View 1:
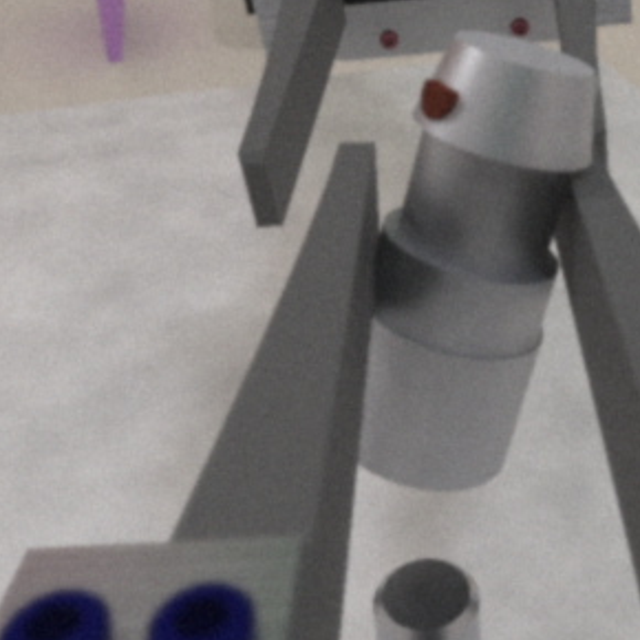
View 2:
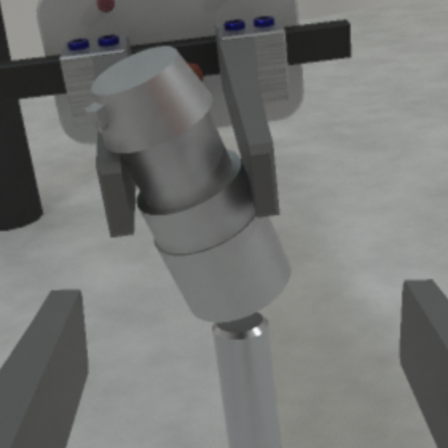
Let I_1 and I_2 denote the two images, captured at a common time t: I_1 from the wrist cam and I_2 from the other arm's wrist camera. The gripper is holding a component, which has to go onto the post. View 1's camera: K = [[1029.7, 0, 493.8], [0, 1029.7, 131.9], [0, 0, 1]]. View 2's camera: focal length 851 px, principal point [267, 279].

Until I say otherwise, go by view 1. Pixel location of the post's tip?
[426, 593]
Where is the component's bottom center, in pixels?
[417, 435]
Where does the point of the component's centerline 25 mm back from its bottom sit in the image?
[465, 266]
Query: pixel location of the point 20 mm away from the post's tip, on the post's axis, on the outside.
[419, 472]
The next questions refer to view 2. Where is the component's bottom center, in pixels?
[239, 285]
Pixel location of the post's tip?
[239, 320]
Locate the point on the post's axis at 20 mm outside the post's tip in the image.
[230, 245]
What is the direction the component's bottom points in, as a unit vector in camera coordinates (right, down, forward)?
[0.35, 0.75, 0.56]
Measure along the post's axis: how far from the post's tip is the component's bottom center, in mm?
15 mm
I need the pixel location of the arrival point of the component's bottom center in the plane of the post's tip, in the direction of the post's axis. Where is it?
[247, 345]
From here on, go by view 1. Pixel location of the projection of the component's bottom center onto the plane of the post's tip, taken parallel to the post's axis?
[422, 522]
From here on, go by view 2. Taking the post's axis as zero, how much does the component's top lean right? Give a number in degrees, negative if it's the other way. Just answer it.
-16.0
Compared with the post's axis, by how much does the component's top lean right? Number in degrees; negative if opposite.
-16.0
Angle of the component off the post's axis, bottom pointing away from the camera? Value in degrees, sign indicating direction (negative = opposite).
8.8
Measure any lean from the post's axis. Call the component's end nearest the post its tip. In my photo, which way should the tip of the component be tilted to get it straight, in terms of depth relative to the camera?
Toward the camera
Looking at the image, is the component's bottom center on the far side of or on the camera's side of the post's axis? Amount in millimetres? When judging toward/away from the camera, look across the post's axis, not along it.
12 mm to the camera's side
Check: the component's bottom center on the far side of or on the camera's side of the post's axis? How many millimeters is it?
12 mm to the camera's side
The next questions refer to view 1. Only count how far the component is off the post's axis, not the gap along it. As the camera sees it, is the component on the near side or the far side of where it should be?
the far side
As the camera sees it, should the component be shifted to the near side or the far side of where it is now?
the near side
